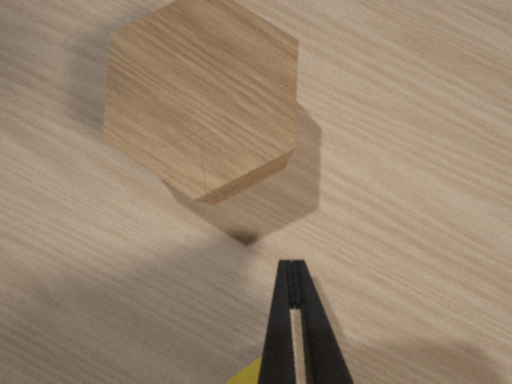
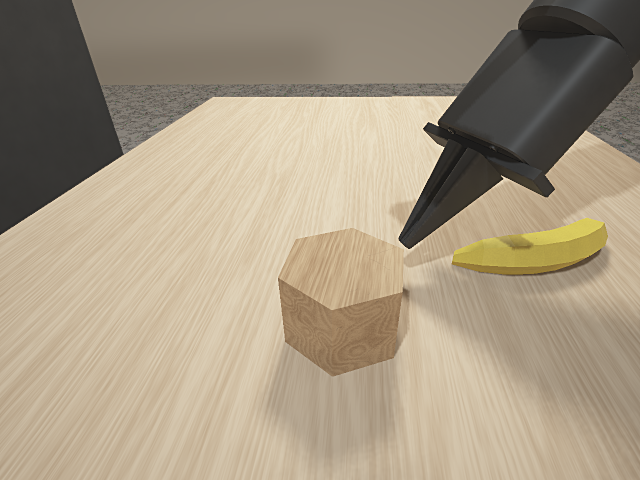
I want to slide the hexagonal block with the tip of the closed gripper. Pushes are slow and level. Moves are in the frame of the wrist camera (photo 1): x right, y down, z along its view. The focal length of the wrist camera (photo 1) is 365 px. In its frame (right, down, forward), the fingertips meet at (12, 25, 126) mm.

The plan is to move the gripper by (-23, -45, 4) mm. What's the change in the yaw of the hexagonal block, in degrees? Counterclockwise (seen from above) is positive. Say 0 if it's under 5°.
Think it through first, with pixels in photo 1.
The push goes from (291, 263) to (224, 135).
In photo 1, it goes mostly up.
The center of mass is at (211, 111).
The push's line passes through the center of mass.
Pushing up, through the center of mass, slides it with almost no turn.
Answer: 0

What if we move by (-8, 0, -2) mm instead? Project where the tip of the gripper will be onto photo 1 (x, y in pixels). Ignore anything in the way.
(268, 264)

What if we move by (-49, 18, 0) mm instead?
(148, 314)

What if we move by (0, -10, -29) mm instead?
(301, 245)

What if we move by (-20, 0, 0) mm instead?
(234, 263)
